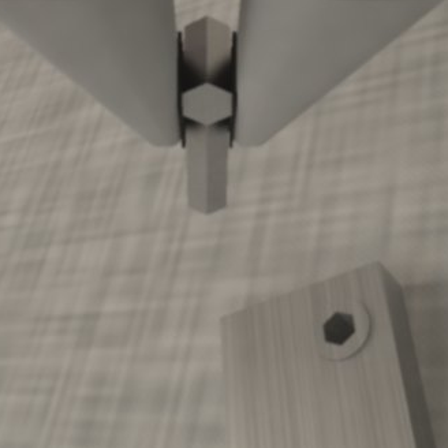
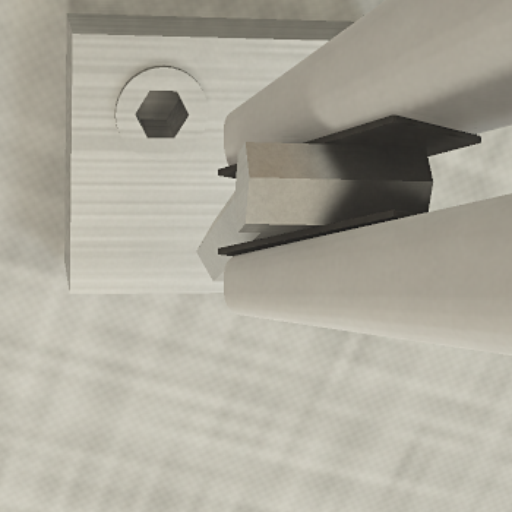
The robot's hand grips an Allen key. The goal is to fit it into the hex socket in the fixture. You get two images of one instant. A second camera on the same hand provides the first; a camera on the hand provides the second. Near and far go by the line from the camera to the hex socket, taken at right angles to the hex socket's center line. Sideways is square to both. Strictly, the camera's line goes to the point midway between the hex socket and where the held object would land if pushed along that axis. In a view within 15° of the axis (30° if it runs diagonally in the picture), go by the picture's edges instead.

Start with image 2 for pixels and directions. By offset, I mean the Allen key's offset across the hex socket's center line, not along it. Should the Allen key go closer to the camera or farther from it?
Farther
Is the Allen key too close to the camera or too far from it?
Too close
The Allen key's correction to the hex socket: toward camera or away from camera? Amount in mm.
Away from camera, 1.2 mm.
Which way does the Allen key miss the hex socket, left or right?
right
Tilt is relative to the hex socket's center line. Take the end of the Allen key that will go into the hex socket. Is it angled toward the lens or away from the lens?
Away from the lens
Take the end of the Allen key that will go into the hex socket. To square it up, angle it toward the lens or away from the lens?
Toward the lens
